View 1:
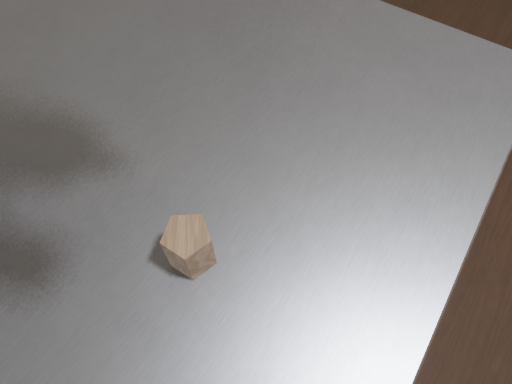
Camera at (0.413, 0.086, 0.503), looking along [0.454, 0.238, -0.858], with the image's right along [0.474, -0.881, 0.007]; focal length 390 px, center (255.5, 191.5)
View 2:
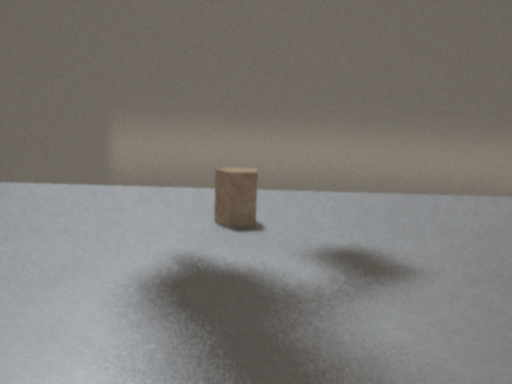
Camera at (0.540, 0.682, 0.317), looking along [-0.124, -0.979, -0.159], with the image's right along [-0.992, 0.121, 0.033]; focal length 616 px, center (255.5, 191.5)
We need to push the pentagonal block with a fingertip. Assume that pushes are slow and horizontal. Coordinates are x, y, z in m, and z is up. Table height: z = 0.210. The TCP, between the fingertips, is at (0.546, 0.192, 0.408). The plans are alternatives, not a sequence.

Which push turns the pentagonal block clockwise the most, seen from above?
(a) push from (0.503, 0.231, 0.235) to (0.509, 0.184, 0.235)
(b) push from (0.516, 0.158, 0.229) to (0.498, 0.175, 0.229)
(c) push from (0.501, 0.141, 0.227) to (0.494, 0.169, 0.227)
(a)

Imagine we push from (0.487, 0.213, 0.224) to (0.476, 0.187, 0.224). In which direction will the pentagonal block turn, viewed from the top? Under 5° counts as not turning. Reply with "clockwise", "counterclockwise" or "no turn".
counterclockwise

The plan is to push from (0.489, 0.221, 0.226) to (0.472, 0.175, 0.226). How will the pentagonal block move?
It slides, and turns counterclockwise by about 50° (seen from above).

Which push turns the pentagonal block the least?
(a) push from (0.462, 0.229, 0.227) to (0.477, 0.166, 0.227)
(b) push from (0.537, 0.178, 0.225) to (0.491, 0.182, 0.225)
(b)

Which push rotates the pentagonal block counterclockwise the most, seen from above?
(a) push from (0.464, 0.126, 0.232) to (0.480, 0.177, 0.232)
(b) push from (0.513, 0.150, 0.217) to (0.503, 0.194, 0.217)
(b)

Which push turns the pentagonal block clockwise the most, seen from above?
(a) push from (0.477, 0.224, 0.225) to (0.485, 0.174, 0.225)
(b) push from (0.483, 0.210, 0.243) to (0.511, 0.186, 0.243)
(b)
